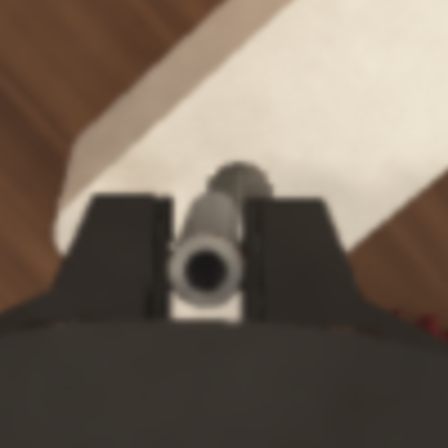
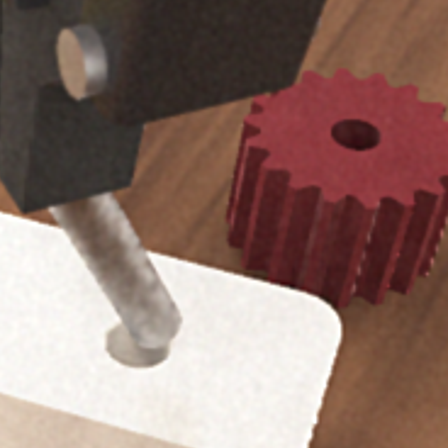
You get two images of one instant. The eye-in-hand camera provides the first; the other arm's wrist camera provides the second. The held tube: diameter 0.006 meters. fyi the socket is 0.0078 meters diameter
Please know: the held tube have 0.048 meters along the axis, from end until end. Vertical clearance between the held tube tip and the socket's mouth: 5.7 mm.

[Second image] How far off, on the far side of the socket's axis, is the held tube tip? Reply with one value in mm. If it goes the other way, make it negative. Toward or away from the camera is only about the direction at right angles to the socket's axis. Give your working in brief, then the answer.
The second image: tip at [156, 324], socket at [138, 342]
The first image: tip at [212, 217], socket at [238, 191]
Let g be the gap along the axis, d the offset away from the second image's camera, and s the offset to the right in the second image
s ≈ 1.7 mm
In the second image it looks 2.2 mm out along the axis: 0.71 g + 0.71 d - 0.01 s = 2.2
In the first image it looks -3.0 mm across the axis (right is positive): 0.82 d - 0.57 s = -3.0
Solving: g = 5.6 mm, d = -2.5 mm
So: -2.5
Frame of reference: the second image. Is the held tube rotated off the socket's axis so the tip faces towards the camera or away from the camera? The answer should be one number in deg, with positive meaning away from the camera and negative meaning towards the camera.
16
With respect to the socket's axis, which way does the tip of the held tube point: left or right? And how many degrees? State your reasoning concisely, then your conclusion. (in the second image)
Tip at [156, 324]
20 mm back along its center line: [93, 222]
If it were straight, that would be at [178, 181]
The difference has a component of 77.2 px left
At about 10.05 px/mm, that's 77.2 / 10.05 = 7.7 mm
Its back end leans asin(7.7 / 20) = 23° that way, so its tip points right
So: right, 23°
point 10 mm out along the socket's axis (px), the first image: [238, 238]
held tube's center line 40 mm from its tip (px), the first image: [207, 259]
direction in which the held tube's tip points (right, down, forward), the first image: [0.00, 0.08, 1.00]
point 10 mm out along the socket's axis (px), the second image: [147, 278]
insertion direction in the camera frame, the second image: [-0.02, 0.63, 0.77]
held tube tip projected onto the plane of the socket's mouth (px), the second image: [150, 360]
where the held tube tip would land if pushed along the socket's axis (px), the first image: [212, 191]
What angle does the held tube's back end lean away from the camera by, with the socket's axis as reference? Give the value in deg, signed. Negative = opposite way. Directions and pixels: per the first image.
-28
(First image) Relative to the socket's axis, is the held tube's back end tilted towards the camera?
yes
